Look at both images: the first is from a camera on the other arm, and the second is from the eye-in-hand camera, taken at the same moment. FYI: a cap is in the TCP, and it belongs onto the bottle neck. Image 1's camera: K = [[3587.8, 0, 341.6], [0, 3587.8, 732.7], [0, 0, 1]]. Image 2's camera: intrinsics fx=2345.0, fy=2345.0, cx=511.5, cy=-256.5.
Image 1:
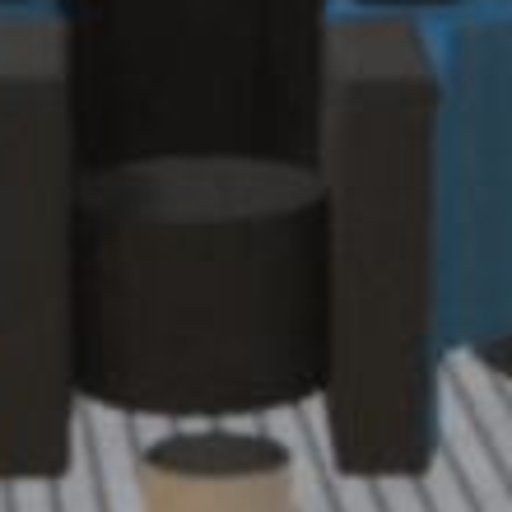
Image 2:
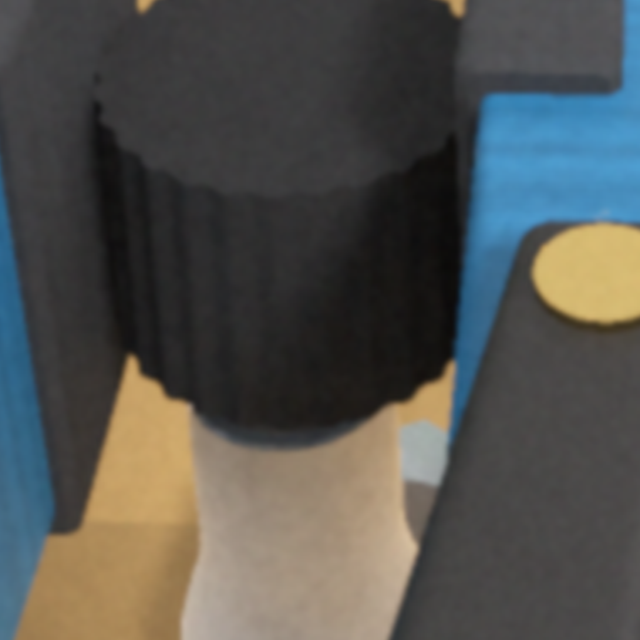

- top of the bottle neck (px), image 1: (217, 453)
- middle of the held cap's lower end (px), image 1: (203, 379)
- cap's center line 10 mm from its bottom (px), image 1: (198, 231)
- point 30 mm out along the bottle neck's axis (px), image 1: (215, 2)
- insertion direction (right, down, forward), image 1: [-0.01, 0.92, 0.39]
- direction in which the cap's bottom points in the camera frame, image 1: [0.01, 0.92, 0.39]
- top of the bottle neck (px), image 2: (289, 370)
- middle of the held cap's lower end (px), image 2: (301, 294)
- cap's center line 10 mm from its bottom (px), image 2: (293, 122)
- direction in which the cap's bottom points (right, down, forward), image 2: [-0.01, 0.87, 0.48]
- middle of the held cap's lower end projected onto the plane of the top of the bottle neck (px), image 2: (308, 375)
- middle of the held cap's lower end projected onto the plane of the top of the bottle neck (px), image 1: (203, 452)

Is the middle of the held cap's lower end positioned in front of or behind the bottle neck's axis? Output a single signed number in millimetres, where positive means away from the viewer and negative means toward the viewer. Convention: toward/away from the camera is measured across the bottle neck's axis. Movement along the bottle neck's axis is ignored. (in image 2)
-0.5

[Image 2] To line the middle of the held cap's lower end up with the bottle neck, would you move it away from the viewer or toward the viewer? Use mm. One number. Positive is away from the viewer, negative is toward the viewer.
0.5

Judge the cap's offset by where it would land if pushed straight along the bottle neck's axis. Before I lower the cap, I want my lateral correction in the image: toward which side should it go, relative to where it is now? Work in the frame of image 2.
The left.

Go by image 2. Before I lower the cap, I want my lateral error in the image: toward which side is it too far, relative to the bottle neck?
The right.
